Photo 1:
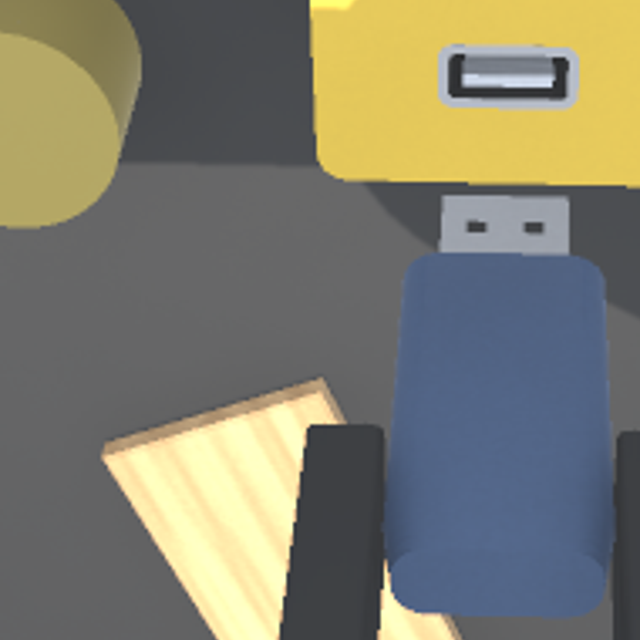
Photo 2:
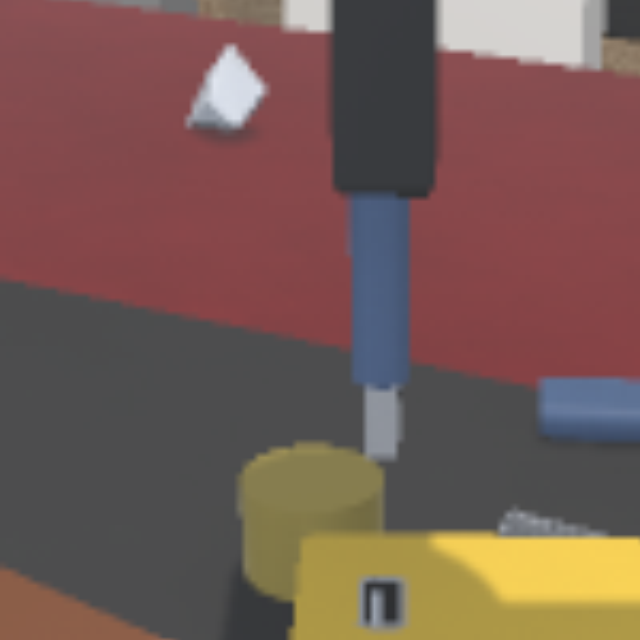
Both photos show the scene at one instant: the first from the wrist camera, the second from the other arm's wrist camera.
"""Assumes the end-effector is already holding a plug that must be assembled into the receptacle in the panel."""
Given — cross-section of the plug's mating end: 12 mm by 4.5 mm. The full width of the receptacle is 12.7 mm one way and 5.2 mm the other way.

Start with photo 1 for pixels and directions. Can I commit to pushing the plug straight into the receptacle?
Yes. It's lined up and straight, so slide it straight in.
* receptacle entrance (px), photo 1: x=508, y=77
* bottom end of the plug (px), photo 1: x=505, y=214
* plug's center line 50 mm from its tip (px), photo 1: x=498, y=561
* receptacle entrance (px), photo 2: x=382, y=602
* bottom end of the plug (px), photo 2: x=382, y=440
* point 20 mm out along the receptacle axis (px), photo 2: x=382, y=484
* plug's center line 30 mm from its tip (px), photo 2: x=380, y=237
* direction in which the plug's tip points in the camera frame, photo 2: [-0.03, 0.81, 0.58]
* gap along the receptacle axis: 27.0 mm
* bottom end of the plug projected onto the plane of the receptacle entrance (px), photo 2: x=383, y=602
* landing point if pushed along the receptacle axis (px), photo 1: x=508, y=76
